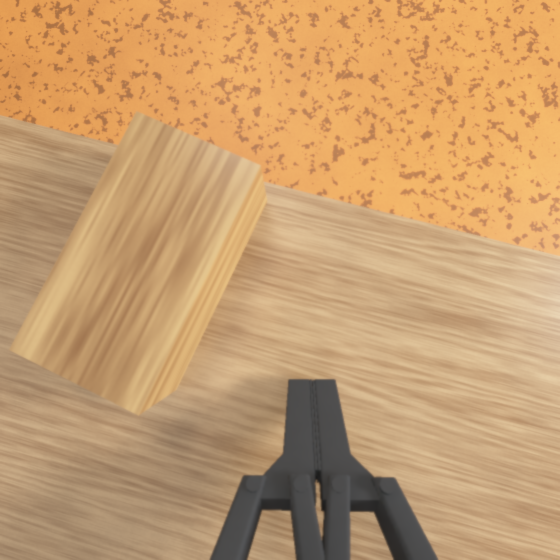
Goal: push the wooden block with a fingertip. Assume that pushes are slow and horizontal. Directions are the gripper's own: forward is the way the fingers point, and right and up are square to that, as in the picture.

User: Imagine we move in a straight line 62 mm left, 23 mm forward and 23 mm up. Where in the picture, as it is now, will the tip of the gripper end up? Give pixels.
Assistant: [169, 311]

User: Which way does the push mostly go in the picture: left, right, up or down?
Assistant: left

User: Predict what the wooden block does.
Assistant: It slides, and turns clockwise by about 25° (seen from above).
